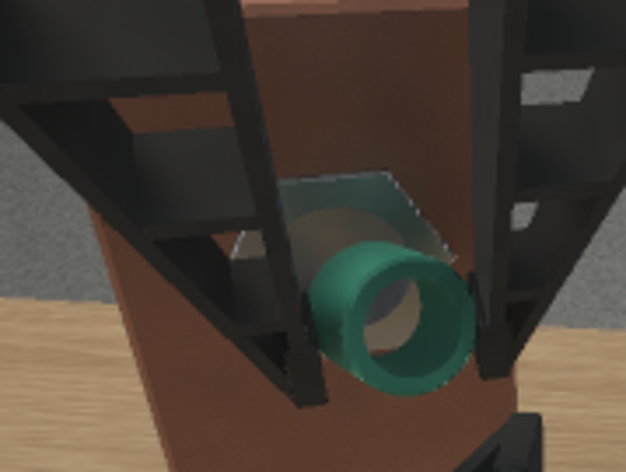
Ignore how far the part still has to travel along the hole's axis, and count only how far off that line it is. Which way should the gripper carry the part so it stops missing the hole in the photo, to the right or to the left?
It should carry it to the left.
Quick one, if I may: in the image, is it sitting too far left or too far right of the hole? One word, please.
right
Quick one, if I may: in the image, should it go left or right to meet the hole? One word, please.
left
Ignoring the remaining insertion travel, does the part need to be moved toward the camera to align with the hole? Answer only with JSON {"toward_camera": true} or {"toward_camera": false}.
{"toward_camera": true}
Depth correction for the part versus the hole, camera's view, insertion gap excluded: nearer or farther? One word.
nearer
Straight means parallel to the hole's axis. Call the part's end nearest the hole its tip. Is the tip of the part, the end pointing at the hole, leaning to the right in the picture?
No
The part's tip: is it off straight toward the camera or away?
Away, by 14°.
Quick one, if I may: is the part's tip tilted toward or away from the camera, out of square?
Away
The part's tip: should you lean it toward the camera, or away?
toward
